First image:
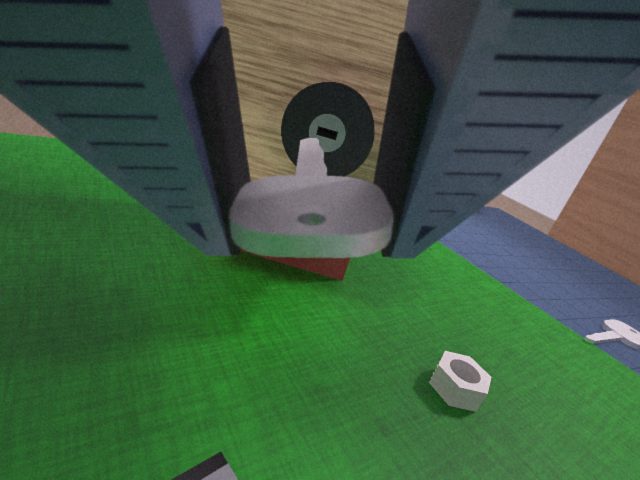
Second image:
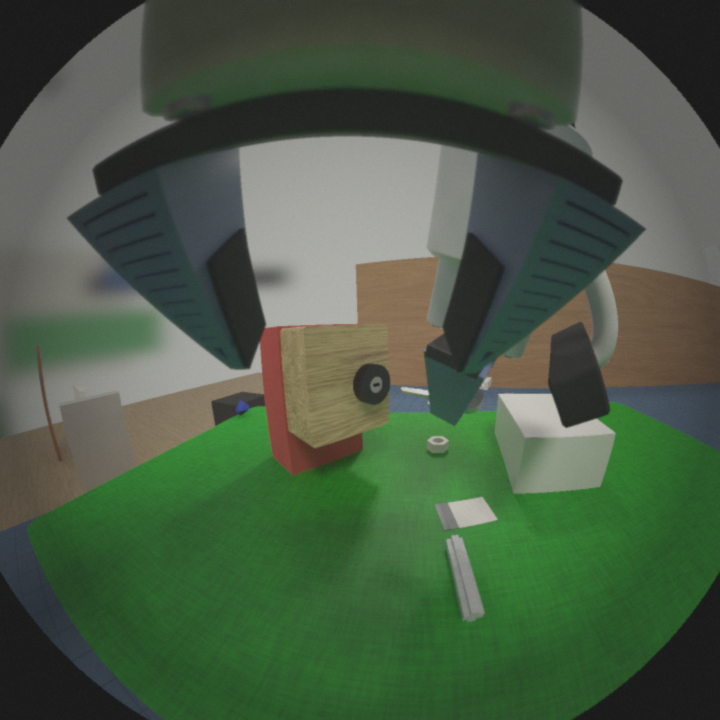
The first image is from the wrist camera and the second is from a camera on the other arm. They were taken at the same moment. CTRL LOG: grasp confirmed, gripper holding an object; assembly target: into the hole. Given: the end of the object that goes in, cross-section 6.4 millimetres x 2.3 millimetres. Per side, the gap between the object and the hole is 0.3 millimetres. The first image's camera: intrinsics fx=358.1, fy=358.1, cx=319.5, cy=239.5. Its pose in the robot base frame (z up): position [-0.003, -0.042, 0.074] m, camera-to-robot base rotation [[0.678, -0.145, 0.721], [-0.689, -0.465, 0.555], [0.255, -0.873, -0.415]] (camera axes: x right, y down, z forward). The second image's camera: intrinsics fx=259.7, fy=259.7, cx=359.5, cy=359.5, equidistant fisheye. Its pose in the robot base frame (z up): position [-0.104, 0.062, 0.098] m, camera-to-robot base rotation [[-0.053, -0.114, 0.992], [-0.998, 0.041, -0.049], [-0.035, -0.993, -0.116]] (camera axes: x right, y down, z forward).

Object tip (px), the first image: (312, 142)
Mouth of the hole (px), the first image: (327, 133)
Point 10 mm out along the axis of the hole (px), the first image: (323, 137)
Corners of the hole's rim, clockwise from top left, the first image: (318, 126), (338, 131), (335, 140), (316, 134)
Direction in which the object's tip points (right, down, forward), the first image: [-0.01, -0.47, 0.88]
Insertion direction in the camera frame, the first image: [0.12, -0.40, 0.91]
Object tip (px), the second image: (401, 389)
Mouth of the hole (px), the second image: (376, 384)
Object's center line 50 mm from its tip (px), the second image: (471, 401)
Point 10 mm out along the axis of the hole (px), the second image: (385, 386)
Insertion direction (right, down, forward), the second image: [-0.65, -0.07, 0.76]
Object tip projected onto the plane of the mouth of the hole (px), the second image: (375, 384)
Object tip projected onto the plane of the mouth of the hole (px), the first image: (324, 130)
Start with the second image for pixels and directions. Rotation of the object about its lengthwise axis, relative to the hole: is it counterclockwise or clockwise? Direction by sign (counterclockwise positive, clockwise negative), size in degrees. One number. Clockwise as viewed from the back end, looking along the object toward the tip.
+13.3
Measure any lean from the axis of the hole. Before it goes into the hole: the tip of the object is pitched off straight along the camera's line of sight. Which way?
Toward the lens
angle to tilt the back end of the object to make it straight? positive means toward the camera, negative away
+9.3°
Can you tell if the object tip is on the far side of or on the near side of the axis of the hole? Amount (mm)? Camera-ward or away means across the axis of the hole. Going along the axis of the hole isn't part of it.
Near side, 1.3 mm
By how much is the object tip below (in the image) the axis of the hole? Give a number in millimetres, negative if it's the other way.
-0.2
